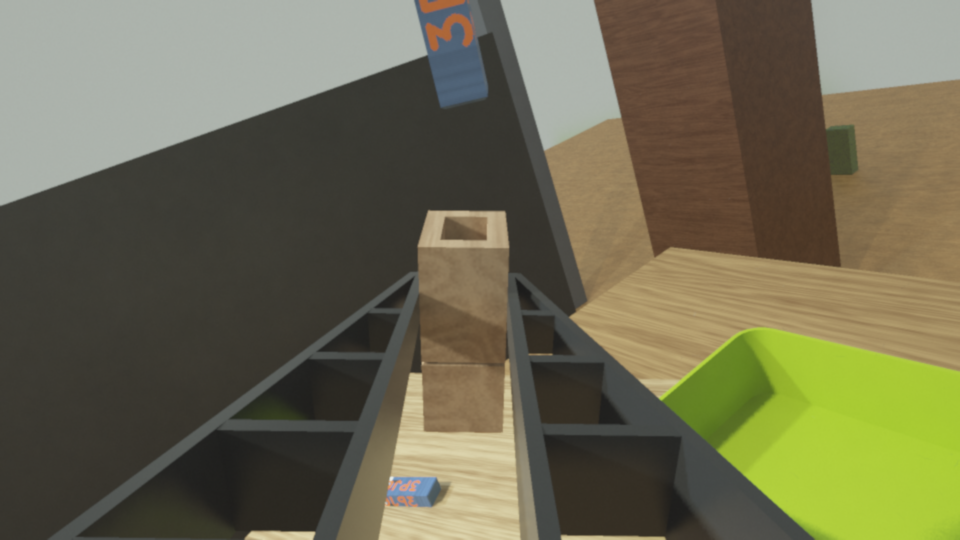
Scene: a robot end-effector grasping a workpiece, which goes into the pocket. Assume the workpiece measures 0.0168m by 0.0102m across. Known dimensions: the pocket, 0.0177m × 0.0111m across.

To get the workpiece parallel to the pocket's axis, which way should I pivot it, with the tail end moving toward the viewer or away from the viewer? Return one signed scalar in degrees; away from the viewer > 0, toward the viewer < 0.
0
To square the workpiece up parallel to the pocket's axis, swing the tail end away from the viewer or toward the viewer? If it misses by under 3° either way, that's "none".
none
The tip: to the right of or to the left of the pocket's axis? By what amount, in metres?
Right, 0.0002 m
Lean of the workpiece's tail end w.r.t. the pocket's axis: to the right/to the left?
Left
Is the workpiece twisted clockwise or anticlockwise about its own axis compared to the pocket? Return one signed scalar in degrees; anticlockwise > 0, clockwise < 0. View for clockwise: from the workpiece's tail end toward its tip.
-1
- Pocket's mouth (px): [465, 227]
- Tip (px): [466, 99]
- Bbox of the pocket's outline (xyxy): [440, 216, 488, 240]
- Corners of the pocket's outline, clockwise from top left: [444, 216], [487, 216], [488, 240], [440, 239]
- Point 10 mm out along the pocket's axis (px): [465, 187]
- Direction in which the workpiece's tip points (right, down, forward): [0.23, 0.90, 0.38]
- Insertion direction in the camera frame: [-0.01, 0.92, 0.39]
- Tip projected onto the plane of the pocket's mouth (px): [466, 227]
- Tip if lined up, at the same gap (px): [465, 99]
